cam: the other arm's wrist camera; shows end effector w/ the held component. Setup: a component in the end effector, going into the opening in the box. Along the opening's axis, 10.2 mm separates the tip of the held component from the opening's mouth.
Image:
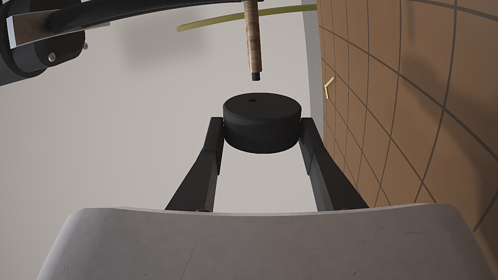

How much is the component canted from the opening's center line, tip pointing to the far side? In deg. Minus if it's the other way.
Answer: -2
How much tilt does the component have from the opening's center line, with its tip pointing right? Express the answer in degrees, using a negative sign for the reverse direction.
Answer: 4
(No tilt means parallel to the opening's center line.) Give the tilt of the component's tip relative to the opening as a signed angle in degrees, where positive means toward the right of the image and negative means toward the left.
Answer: +4°
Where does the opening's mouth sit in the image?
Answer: [253, 100]
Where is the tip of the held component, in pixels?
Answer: [256, 80]
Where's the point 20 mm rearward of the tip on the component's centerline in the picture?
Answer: [253, 41]
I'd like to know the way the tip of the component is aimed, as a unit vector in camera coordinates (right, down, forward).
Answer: [0.08, 0.89, 0.45]
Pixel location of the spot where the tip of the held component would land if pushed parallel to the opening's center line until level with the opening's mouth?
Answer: [255, 98]
